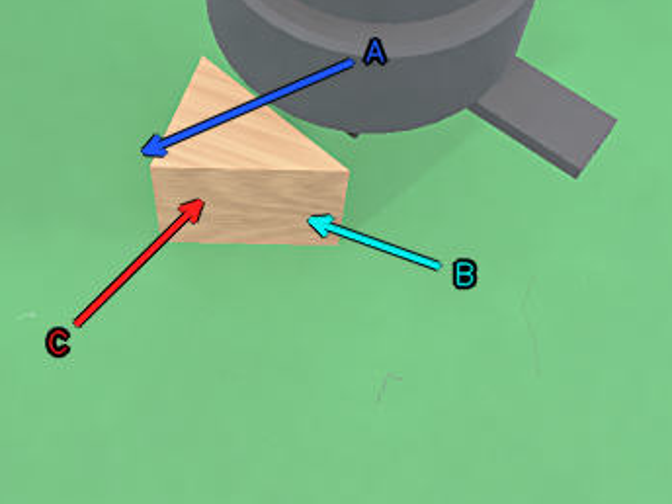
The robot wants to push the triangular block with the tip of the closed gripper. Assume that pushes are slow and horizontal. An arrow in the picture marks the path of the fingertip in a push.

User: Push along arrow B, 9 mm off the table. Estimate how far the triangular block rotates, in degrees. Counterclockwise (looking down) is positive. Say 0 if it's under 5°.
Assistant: 0
